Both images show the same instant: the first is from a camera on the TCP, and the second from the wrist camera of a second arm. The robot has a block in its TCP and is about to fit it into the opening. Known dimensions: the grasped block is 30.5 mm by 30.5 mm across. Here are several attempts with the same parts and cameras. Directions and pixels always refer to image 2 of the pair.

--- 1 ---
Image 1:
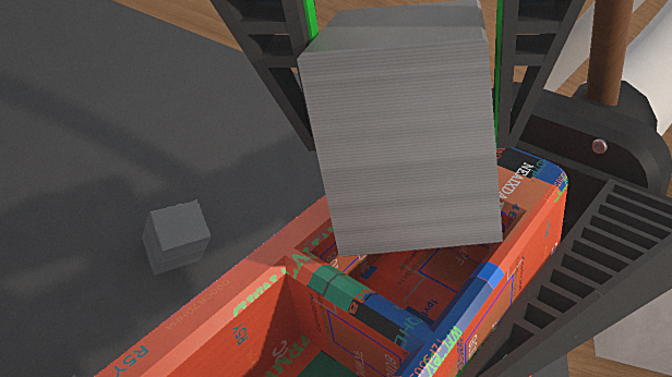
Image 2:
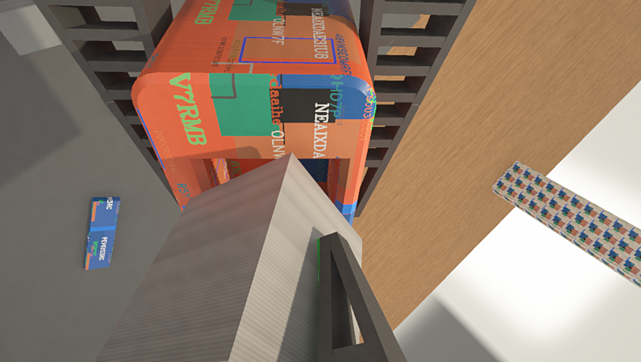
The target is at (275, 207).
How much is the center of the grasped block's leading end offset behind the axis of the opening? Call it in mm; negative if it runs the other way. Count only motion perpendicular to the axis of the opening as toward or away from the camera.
-2.7
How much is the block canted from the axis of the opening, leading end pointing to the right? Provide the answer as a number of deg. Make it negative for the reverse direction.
10
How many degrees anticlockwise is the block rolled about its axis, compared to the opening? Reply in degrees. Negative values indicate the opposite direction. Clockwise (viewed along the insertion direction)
35
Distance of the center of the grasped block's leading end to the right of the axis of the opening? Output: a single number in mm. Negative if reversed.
0.7
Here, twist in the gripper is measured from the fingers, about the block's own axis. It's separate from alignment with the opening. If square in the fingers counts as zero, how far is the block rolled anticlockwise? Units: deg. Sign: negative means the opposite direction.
0
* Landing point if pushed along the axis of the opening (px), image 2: (279, 200)

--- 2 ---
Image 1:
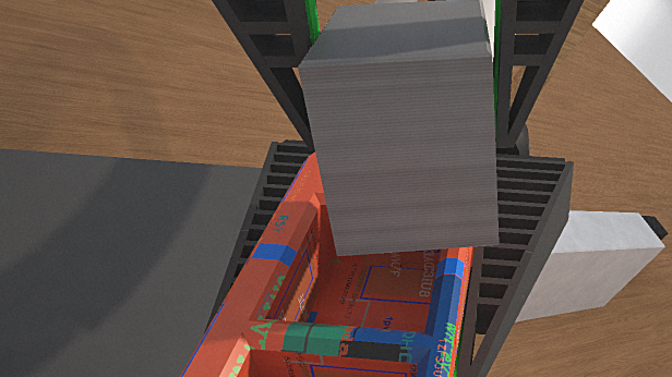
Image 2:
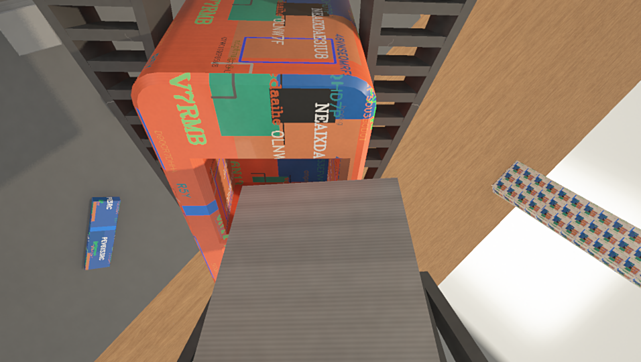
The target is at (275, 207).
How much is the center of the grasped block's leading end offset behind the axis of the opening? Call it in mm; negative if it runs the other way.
-6.0
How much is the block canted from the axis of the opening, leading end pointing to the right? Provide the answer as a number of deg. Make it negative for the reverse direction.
4
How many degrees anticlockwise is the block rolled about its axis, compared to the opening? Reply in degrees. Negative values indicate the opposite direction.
8
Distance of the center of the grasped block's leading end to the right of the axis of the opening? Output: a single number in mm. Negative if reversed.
12.0
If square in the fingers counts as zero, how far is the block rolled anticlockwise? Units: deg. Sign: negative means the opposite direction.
0
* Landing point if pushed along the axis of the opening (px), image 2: (322, 192)
